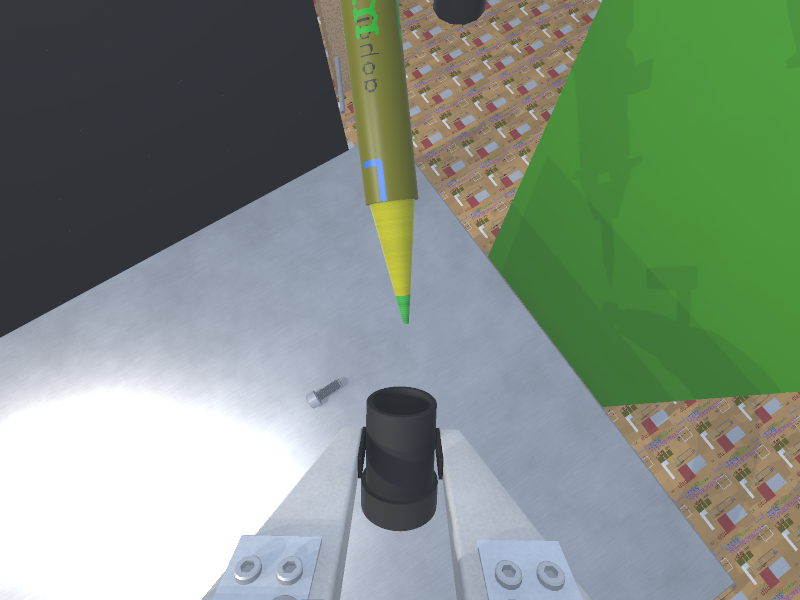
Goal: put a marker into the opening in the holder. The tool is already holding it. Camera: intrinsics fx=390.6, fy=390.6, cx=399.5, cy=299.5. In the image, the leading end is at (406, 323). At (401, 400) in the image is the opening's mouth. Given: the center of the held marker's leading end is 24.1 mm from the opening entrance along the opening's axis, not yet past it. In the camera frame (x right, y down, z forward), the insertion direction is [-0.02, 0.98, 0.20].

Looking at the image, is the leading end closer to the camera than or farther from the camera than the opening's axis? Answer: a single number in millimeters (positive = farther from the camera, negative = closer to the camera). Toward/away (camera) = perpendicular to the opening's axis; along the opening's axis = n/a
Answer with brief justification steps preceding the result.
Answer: Leading end at (406, 323), opening at (401, 400)
Gap along the axis ≈ 24.1 mm
Pushed straight in, it lands at (404, 394)
Its miss has a component of 6.4 px farther from the camera
Scale that way ≈ 1.36 px/mm
Offset = 6.4 / 1.36 = 4.7 mm
Answer: 4.7
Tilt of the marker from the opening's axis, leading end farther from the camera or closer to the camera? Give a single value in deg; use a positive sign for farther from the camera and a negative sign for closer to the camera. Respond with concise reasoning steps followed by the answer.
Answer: If it were straight, the marker would be seen about 75° from end-on
It's seen about 76° from end-on
Its back end leans 76 - 75 = 1° farther from the camera, so its leading end points closer to the camera
Answer: -1
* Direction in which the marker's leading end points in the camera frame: [0.11, 0.98, 0.18]
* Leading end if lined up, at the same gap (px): (403, 327)
